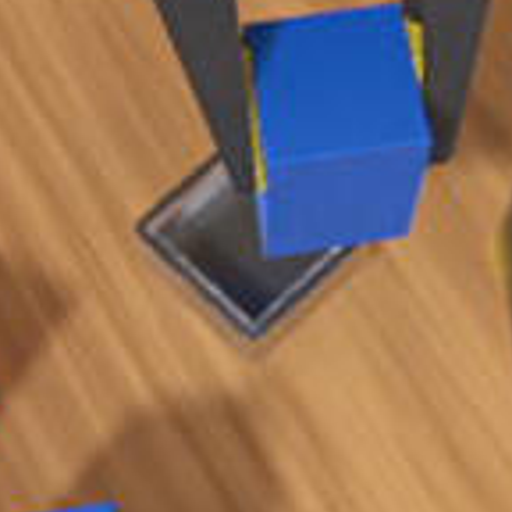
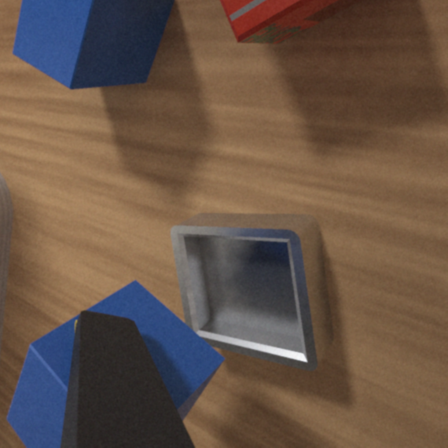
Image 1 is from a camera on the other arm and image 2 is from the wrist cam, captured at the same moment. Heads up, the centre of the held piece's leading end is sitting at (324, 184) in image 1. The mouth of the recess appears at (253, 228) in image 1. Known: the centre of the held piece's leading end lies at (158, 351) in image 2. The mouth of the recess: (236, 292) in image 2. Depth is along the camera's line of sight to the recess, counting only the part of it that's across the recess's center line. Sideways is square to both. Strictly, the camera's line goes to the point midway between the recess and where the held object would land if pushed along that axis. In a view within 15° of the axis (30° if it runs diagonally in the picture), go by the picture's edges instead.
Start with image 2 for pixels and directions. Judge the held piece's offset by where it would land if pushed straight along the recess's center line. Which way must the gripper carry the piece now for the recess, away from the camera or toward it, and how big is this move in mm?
Toward the camera, 8 mm.

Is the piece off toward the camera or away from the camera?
away from the camera

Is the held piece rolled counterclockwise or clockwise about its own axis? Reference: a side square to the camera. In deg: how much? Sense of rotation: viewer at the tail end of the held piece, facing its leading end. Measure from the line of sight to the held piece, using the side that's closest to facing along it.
Counterclockwise, 13.5°

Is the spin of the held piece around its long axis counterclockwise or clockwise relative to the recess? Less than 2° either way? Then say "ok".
Clockwise

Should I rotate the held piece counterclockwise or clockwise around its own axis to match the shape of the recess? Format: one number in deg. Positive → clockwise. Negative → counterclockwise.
-35.4
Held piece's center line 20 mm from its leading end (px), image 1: (334, 85)
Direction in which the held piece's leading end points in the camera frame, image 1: [0.00, 0.33, 0.95]
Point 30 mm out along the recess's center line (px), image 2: (118, 395)
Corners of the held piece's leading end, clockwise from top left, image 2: (136, 279), (226, 357), (181, 423), (106, 345)
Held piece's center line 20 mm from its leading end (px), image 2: (62, 432)
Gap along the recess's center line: 14 mm
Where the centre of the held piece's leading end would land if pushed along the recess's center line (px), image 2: (204, 312)
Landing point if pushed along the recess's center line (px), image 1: (318, 238)
